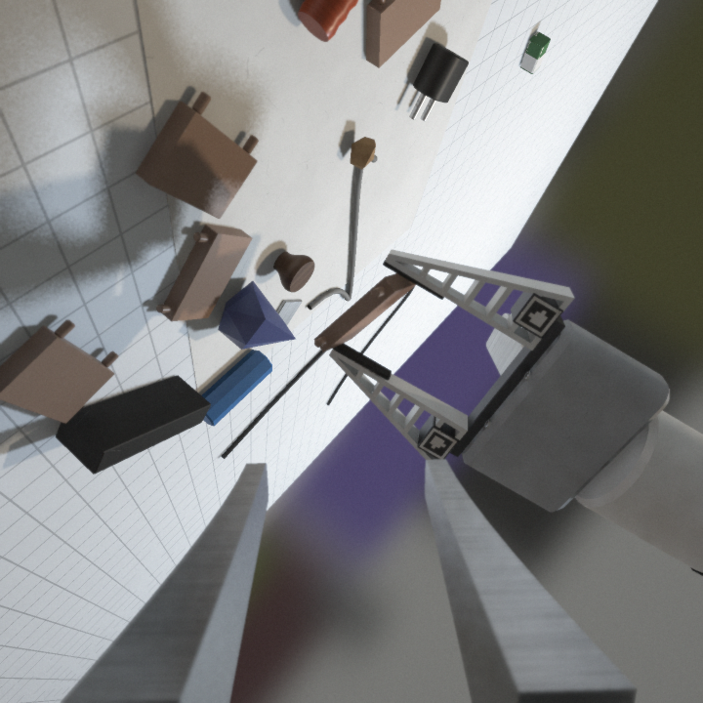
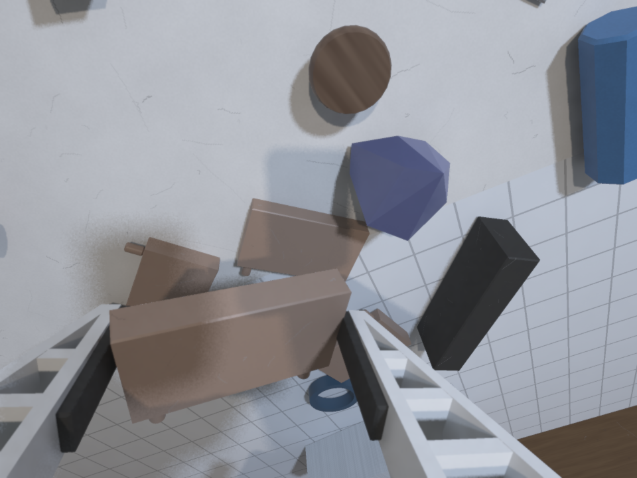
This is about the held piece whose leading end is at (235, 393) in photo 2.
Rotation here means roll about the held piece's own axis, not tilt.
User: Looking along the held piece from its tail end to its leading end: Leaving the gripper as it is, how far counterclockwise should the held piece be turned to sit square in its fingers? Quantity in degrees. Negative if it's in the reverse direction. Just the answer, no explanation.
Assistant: -17

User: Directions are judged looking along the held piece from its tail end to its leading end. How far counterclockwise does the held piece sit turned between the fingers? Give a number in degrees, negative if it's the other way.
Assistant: 17

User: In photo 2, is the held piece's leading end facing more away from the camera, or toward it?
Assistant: Away
